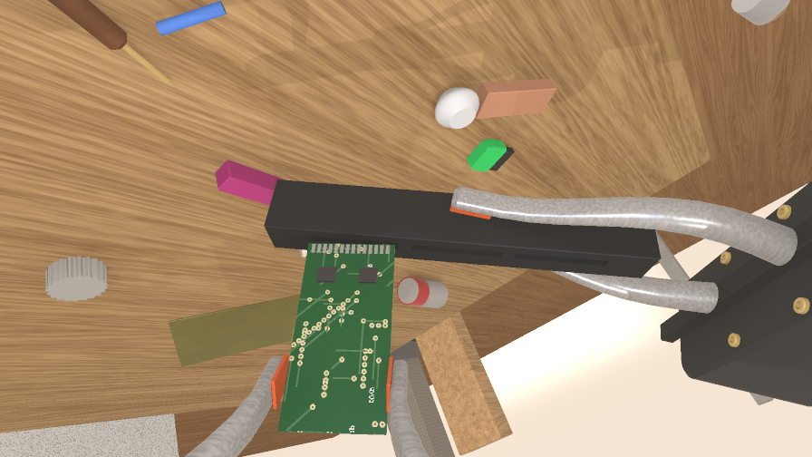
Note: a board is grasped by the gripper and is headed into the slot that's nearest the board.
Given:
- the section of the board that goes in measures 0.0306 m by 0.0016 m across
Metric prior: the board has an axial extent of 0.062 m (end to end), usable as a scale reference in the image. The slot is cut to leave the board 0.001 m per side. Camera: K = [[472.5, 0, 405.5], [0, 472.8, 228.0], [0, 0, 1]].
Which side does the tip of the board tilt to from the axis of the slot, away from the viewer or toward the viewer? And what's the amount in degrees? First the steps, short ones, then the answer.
If it were straight, the board would be seen about 62° from end-on
It's seen about 59° from end-on
Its rear end leans 62 - 59 = 3° toward the viewer, so its tip points away from the viewer
So: Away, 3°
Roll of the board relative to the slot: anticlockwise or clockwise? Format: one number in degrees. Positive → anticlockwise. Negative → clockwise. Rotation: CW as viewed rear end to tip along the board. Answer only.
1
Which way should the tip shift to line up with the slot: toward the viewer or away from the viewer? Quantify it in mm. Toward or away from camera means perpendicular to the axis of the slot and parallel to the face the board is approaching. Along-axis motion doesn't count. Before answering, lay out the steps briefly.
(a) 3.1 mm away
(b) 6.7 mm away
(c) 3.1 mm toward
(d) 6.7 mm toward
Tip at (352, 244), slot at (354, 242)
Gap along the axis ≈ 2.7 mm
Pushed straight in, it lands at (353, 238)
Its miss has a component of 4.1 px toward the viewer
Scale that way ≈ 1.32 px/mm
Offset = 4.1 / 1.32 = 3.1 mm
So: a
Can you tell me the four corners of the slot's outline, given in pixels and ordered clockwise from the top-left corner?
(309, 236), (399, 243), (399, 248), (311, 241)
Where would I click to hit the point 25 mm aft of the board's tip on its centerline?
(345, 310)
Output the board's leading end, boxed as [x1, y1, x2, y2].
[308, 242, 395, 246]
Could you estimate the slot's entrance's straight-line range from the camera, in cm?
17.3 cm
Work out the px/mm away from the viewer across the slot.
1.3
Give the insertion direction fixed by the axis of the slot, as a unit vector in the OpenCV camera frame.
[0.09, -0.86, 0.51]
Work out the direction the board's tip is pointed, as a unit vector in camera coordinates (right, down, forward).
[0.03, -0.83, 0.55]
